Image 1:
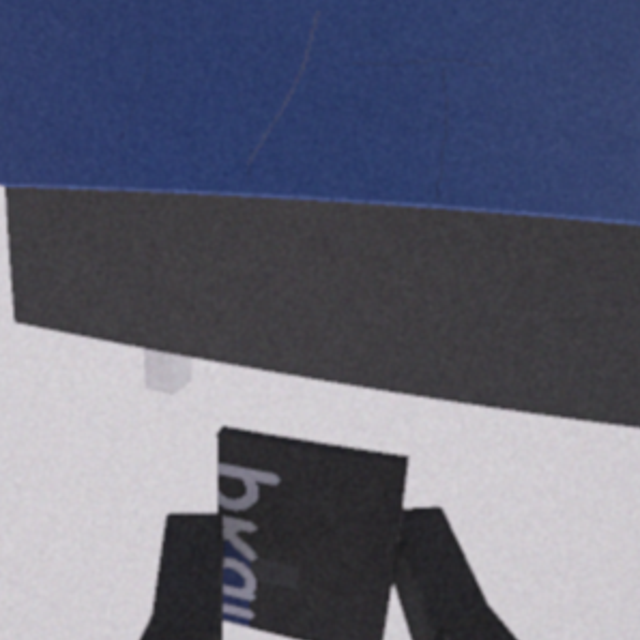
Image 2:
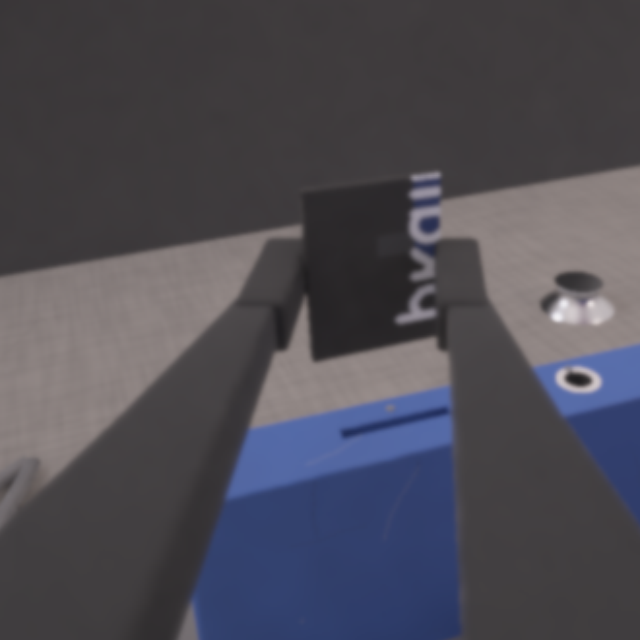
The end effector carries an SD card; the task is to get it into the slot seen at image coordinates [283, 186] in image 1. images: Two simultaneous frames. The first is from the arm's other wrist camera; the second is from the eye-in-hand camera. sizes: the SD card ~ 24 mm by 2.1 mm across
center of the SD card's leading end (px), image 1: (310, 443)
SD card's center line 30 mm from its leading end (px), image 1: (299, 626)
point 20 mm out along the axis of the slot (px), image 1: (281, 330)
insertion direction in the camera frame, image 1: [0.00, -0.97, -0.24]
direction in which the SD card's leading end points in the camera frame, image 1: [0.00, -0.97, -0.24]
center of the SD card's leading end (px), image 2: (376, 347)
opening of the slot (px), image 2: (397, 421)
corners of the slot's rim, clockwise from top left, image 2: (339, 429), (447, 405), (452, 412), (343, 437)
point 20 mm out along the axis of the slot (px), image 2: (395, 341)
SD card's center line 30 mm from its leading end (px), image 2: (371, 191)
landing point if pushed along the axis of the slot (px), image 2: (380, 473)
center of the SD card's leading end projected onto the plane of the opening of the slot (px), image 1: (319, 205)
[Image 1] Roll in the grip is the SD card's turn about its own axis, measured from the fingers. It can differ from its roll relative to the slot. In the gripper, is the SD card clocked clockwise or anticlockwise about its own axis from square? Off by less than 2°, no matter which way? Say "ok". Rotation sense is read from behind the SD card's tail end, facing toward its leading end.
anticlockwise
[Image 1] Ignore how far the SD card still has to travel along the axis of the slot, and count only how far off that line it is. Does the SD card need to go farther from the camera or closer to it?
Farther from the camera, by 16 mm.
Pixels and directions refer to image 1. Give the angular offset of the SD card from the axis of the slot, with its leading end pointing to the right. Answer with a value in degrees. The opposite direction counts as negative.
0.0
